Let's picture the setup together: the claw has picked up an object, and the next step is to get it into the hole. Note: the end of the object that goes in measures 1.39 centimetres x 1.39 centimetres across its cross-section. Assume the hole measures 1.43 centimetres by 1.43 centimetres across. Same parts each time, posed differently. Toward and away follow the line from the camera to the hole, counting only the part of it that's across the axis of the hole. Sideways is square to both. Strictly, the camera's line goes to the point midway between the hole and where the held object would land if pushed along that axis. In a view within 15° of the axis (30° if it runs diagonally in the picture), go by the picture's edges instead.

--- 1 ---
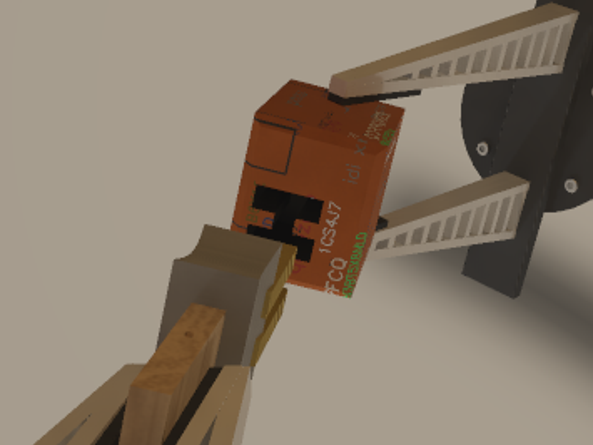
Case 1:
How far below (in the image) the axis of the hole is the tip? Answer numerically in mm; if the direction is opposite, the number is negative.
0.0
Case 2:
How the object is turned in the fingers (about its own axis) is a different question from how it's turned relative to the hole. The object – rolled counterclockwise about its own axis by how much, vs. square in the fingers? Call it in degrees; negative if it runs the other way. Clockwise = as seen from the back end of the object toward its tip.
-13
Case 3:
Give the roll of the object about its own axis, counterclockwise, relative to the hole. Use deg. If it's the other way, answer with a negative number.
0
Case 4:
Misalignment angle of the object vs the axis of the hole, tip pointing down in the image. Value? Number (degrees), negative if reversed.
0
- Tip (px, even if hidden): (253, 270)
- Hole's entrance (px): (283, 223)

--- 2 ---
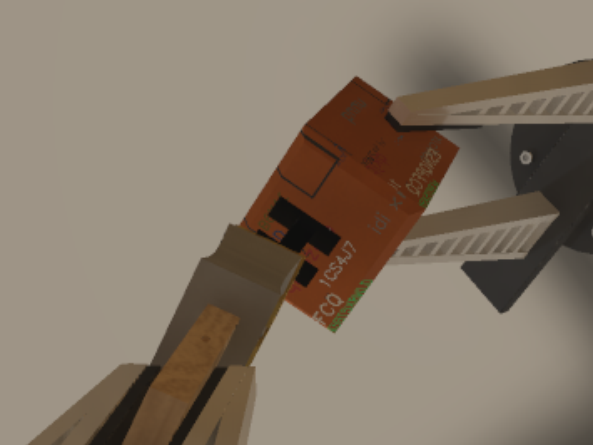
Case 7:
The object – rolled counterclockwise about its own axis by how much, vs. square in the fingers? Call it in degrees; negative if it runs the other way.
-26
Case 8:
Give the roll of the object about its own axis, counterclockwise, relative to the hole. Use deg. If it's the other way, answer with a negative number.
+7
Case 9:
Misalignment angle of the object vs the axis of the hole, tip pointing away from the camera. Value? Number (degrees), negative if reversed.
+9
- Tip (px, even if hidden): (257, 270)
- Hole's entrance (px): (293, 242)

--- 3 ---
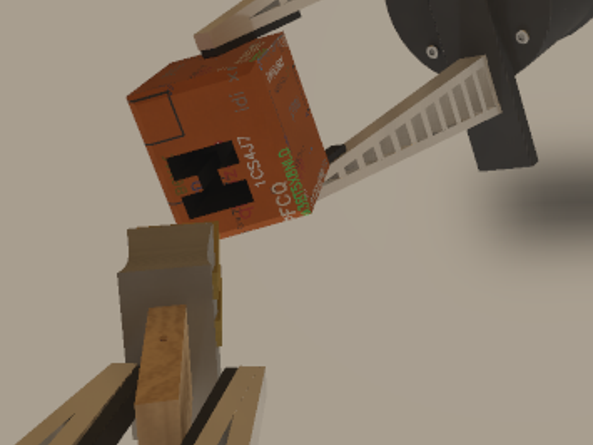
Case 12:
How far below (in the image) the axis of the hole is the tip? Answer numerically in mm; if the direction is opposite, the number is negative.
+4.4
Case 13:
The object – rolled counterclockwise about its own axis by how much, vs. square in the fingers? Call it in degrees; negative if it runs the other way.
-1
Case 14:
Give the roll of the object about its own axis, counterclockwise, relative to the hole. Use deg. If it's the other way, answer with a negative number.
-17
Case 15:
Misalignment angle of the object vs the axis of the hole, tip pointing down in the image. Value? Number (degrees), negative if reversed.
-4
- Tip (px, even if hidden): (180, 256)
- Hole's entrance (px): (210, 180)

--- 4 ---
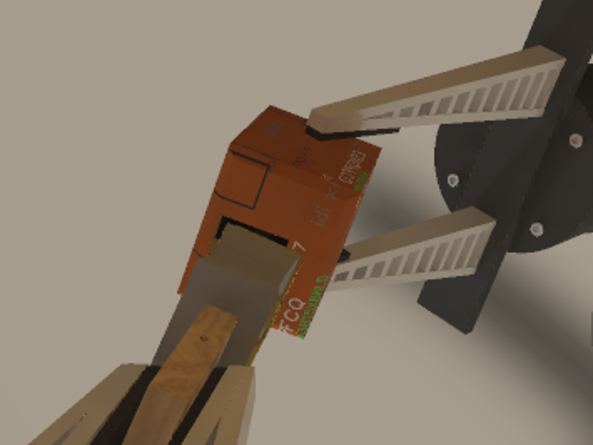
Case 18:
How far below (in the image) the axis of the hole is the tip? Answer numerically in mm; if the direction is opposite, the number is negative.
-5.6
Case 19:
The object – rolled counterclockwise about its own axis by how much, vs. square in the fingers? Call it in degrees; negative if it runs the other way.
-25
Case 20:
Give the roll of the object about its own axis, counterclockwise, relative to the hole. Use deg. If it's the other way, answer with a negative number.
-4
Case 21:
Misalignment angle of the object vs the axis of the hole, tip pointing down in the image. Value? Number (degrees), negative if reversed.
0
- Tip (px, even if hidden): (256, 270)
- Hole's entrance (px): (244, 258)

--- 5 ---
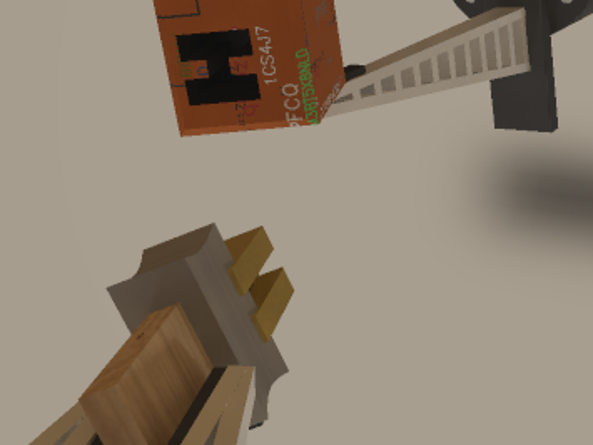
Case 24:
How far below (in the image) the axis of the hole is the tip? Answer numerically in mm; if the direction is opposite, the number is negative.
+33.5
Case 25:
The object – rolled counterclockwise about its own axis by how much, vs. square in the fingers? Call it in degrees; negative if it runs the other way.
+23
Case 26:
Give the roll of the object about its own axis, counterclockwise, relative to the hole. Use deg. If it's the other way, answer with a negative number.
+16
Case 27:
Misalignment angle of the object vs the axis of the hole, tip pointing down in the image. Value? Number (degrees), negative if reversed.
+3
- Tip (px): (245, 270)
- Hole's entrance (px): (218, 67)

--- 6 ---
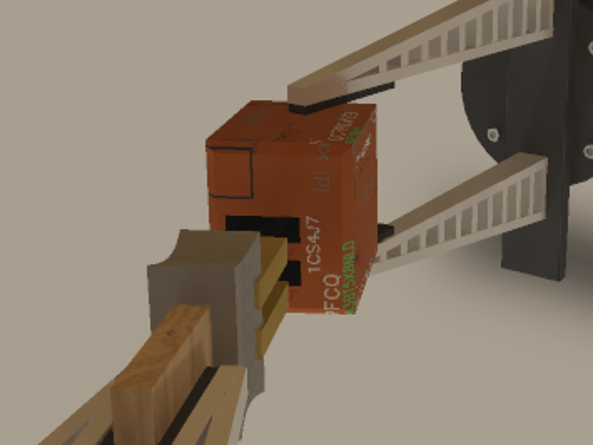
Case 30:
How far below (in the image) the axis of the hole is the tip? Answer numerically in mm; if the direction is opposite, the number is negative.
0.0
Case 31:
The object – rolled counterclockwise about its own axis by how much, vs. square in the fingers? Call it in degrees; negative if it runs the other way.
0
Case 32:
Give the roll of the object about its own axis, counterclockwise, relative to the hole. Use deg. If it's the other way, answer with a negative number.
0
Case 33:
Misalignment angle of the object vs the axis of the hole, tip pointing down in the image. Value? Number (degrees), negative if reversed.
0
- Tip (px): (250, 270)
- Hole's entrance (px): (263, 251)

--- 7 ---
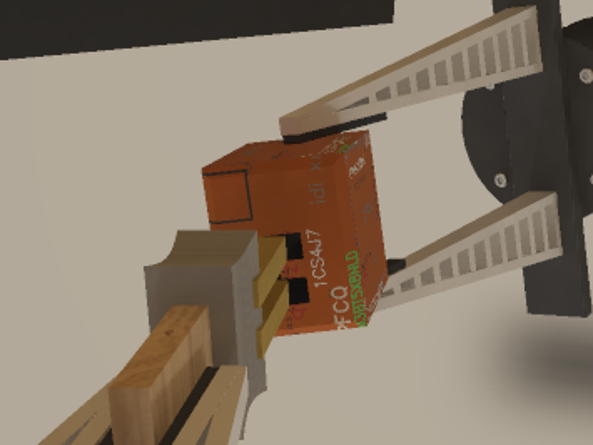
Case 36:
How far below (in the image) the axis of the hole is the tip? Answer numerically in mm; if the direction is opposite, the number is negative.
-3.4
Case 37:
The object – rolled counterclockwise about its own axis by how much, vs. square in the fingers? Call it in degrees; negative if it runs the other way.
+2
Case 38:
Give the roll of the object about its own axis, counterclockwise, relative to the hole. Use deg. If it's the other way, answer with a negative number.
-7
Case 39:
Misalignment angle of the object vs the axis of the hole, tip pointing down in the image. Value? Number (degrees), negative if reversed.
-7
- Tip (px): (250, 270)
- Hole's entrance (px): (269, 271)
